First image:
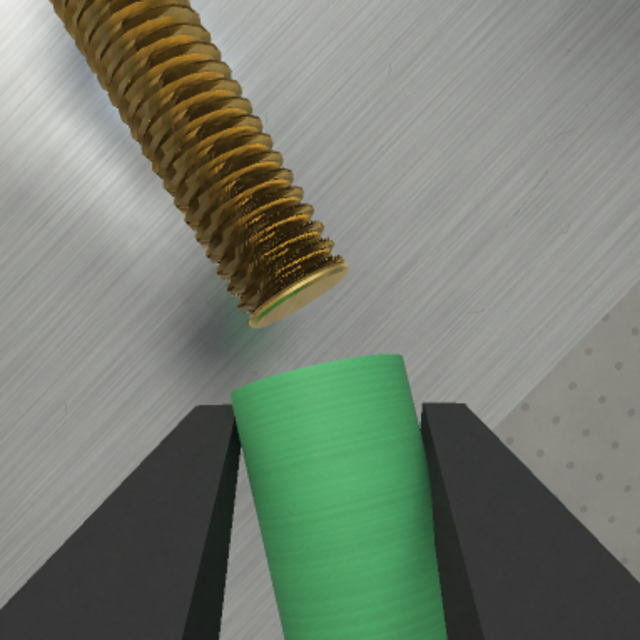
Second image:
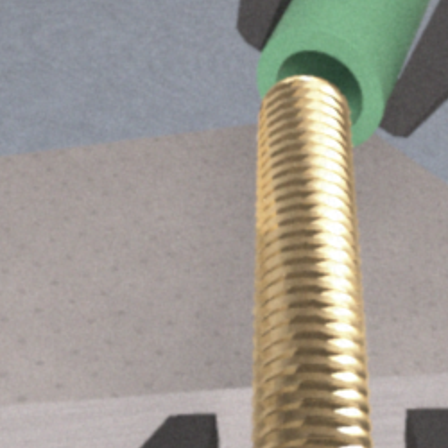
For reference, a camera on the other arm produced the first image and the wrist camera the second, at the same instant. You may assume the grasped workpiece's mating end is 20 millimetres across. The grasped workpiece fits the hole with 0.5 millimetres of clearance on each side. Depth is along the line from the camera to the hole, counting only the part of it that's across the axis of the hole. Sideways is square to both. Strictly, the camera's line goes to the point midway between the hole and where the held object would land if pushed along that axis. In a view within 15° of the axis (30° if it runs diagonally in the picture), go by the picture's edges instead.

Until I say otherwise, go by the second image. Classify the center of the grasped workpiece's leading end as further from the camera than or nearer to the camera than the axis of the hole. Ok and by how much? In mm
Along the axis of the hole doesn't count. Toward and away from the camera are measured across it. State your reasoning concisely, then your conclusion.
The second image: leading end at x=304, y=114, hole at x=319, y=94
The first image: leading end at x=301, y=300, hole at x=317, y=377
Let g be the gap along the axis, d the offset away from the second image's camera, and s the offset to the right in the second image
s ≈ -0.9 mm
In the second image it looks 5.2 mm out along the axis: 0.64 g + 0.77 d = 5.2
In the first image it looks 13.2 mm out along the axis: 0.99 g - 0.12 d - 0.02 s = 13.2
Solving: g = 12.8 mm, d = -3.9 mm
So: Nearer, 3.9 mm
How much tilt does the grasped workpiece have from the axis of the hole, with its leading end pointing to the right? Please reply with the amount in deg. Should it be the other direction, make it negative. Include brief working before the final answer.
Leading end at x=304, y=114
50 mm back along its center line: x=308, y=294
If it were straight, that would be at x=218, y=285
The difference has a component of 83.1 px to the right
At about 5.57 px/mm, that's 83.1 / 5.57 = 14.9 mm
Its back end leans asin(14.9 / 50) = 17° that way, so its leading end points to the left
So: -17
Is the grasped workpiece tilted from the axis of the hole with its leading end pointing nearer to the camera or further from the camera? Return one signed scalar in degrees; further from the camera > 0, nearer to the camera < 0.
8
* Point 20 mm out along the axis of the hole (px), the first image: x=291, y=265
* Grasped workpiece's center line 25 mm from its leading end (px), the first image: x=222, y=169
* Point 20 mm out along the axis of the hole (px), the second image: x=291, y=150
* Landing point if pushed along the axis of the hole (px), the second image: x=322, y=79
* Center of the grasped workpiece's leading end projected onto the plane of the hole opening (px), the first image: x=318, y=374
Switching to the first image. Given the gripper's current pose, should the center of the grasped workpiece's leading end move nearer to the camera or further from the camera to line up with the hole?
Further
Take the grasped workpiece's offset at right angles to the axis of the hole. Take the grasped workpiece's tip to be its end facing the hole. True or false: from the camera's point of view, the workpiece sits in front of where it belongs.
True
